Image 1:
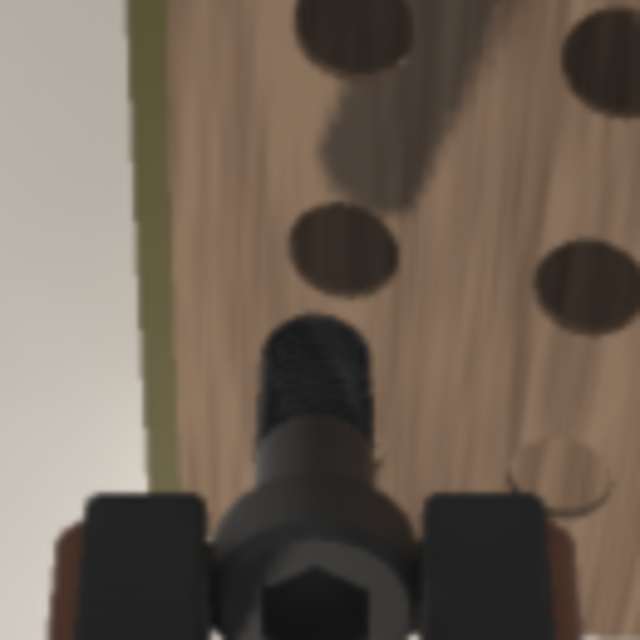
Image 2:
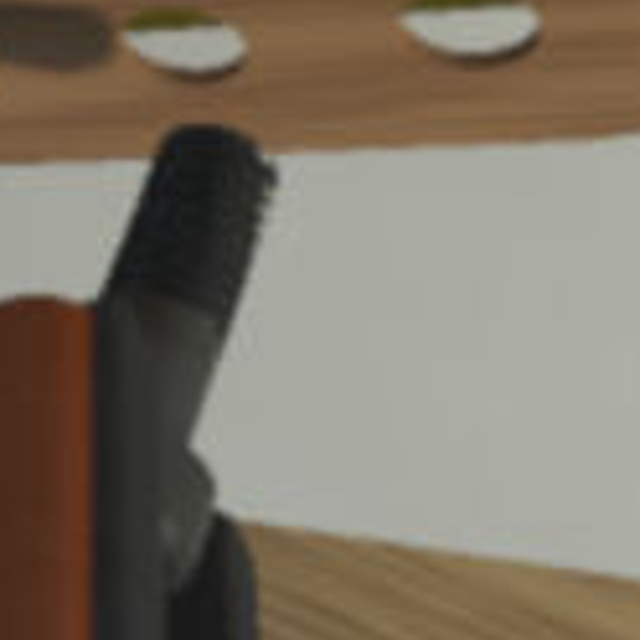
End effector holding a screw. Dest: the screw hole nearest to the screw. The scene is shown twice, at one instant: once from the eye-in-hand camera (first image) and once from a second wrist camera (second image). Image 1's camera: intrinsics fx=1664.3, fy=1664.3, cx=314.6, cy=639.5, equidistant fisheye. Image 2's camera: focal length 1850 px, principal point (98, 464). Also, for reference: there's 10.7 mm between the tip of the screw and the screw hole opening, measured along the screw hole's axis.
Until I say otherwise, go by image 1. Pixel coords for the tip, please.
(315, 358)
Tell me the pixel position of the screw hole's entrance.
(343, 251)
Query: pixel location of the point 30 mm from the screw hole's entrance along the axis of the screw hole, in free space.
(267, 454)
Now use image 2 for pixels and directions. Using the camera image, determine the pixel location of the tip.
(218, 164)
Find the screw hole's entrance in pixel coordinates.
(181, 48)
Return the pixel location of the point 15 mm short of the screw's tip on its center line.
(162, 319)
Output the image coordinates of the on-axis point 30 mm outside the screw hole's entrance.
(120, 394)
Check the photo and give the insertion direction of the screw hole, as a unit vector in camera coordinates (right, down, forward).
[0.16, -0.92, 0.35]
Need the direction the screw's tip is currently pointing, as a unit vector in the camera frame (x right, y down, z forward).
[0.30, -0.82, 0.48]
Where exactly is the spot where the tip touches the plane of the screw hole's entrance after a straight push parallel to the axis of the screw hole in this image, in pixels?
(237, 46)
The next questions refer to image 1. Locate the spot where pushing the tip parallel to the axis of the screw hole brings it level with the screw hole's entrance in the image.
(338, 293)
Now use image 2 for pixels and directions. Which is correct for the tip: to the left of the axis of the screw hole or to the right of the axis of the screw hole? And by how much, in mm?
Right, 4.4 mm
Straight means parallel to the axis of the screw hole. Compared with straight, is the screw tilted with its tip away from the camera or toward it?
It's tilted with its tip away from the camera.
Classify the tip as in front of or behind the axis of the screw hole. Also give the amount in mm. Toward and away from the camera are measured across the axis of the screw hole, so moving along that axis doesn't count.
In front, 1.6 mm
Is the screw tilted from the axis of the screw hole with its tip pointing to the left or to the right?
Right
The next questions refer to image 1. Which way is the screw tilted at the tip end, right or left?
Left
